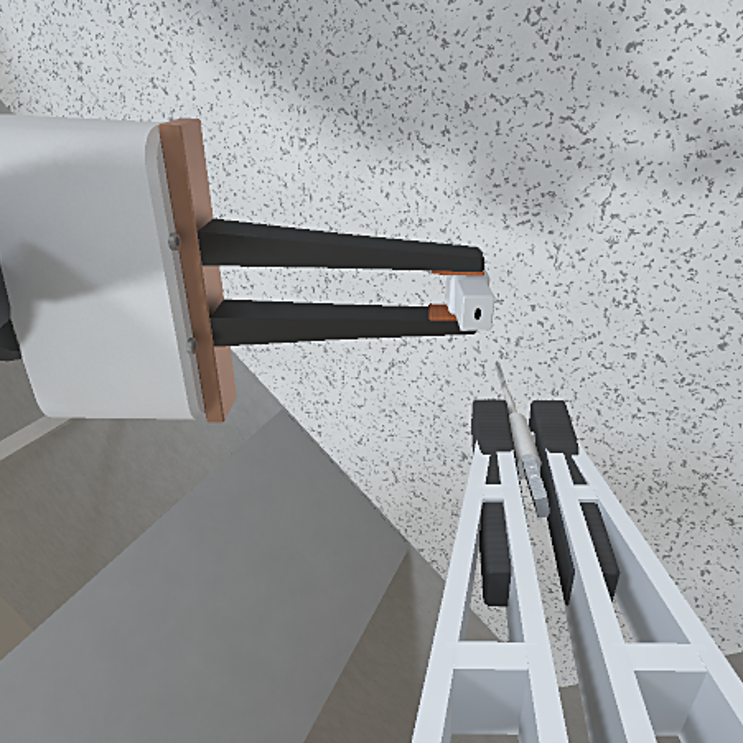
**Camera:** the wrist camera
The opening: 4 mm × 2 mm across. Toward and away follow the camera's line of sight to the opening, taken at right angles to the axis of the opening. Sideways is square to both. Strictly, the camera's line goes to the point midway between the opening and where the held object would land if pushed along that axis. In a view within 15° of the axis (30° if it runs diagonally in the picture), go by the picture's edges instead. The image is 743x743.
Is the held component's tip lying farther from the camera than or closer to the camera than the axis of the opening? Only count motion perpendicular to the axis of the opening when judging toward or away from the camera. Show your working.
Tip at (497, 366), opening at (477, 314)
Gap along the axis ≈ 19.8 mm
Pushed straight in, it lands at (482, 330)
Its miss has a component of 16.8 px farther from the camera
Scale that way ≈ 2.9 px/mm
Offset = 16.8 / 2.9 = 5.8 mm
Final answer: Farther
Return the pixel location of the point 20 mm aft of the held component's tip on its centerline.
(513, 414)
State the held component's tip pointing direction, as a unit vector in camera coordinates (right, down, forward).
[-0.08, -0.44, 0.89]
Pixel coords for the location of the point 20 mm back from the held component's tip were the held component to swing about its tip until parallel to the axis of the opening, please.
(517, 412)
